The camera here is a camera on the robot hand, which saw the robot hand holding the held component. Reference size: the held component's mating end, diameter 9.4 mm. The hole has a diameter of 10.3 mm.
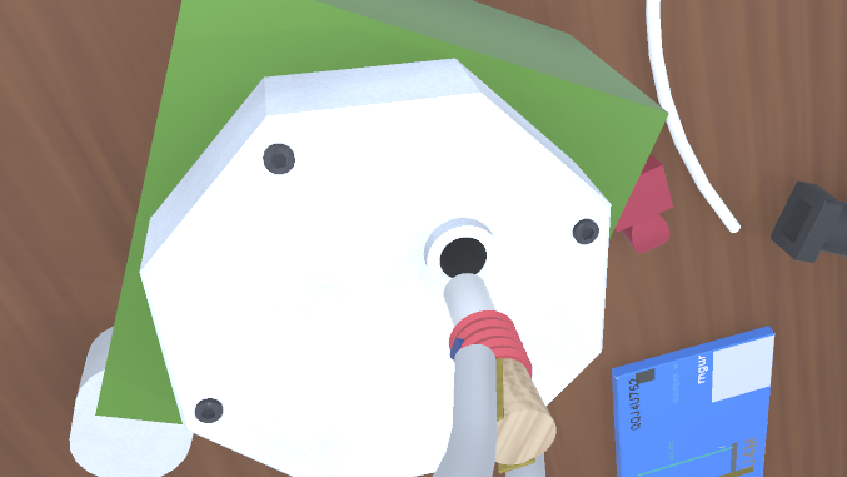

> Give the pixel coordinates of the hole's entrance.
(463, 258)
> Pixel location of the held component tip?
(464, 290)
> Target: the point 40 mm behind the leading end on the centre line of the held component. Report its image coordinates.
(513, 418)
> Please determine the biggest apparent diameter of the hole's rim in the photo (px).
48 px
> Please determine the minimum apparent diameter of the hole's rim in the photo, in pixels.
40 px
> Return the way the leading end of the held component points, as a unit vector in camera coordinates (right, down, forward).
[-0.25, -0.53, 0.81]
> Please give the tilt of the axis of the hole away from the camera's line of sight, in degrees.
33.0°
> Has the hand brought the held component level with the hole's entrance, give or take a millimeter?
Yes
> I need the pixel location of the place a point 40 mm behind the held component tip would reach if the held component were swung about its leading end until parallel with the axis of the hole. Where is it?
(516, 410)
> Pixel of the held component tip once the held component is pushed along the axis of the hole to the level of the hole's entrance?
(464, 289)
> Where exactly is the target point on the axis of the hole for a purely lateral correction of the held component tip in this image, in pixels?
(463, 259)
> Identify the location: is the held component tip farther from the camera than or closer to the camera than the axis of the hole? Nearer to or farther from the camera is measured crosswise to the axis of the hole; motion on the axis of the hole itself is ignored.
Farther
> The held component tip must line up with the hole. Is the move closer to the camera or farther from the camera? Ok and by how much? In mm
Closer, 7 mm
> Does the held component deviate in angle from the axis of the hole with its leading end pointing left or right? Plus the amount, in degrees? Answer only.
Right, 1.7°
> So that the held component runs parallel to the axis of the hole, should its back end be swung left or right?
Right
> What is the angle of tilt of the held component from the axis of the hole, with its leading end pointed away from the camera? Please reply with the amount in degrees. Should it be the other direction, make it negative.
-2.3
